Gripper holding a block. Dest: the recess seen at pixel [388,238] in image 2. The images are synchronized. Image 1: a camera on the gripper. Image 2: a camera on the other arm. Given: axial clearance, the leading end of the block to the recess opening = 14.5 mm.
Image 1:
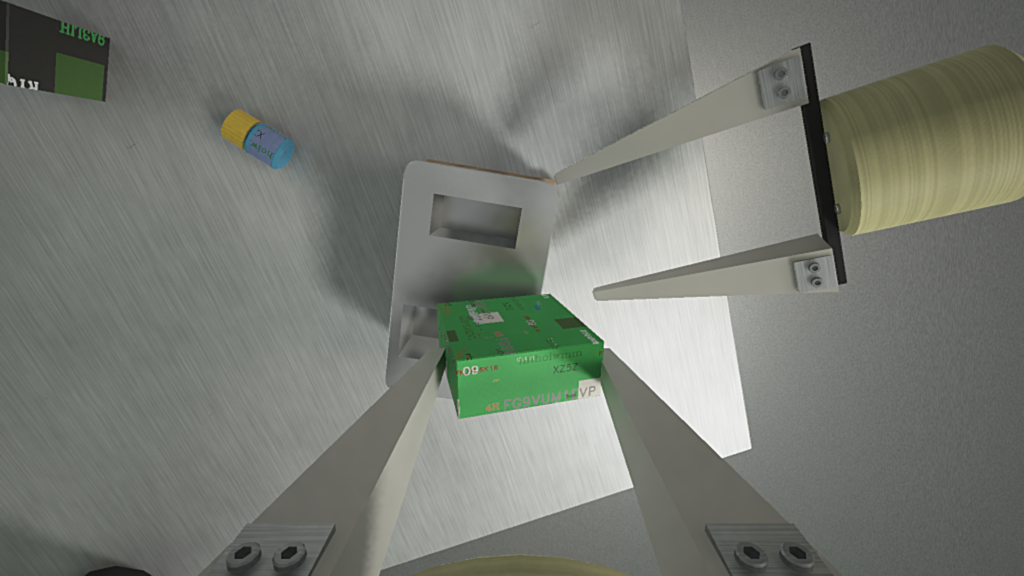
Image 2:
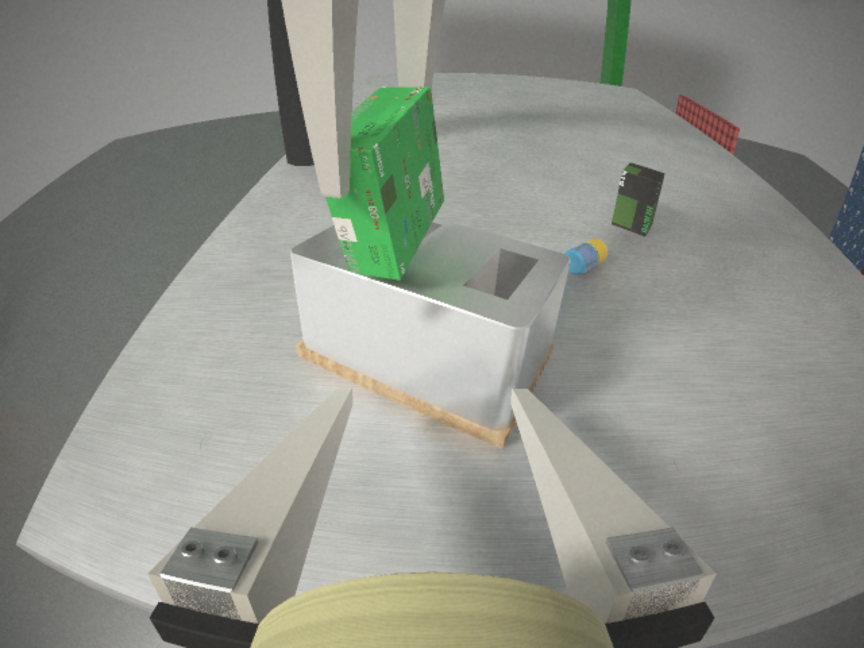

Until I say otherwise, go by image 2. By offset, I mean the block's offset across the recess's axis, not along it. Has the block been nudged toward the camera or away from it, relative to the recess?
Toward it

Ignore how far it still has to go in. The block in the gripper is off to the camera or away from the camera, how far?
To the camera, 26.1 mm.

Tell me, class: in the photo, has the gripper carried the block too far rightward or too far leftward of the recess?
It has carried it too far rightward.
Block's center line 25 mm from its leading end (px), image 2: (391, 190)

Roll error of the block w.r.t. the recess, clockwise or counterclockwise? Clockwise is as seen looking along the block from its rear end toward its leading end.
Counterclockwise

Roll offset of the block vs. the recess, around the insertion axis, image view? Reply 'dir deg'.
ccw 9
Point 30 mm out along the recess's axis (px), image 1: (450, 362)
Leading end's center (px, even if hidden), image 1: (495, 320)

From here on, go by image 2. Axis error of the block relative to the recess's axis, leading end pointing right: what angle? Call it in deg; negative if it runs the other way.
+10

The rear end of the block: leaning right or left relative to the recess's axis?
Left

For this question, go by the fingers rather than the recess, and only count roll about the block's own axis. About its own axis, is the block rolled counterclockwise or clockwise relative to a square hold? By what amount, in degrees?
0 deg
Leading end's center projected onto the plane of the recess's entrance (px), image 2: (400, 260)
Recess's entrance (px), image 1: (459, 339)
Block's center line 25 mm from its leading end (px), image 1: (508, 340)
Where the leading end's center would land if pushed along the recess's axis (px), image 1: (497, 312)
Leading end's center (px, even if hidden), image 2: (400, 233)
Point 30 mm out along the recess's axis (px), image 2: (388, 185)

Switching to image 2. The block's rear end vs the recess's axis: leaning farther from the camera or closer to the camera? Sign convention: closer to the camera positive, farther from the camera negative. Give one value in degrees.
+14

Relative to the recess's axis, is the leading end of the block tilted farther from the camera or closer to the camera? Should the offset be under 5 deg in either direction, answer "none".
Farther
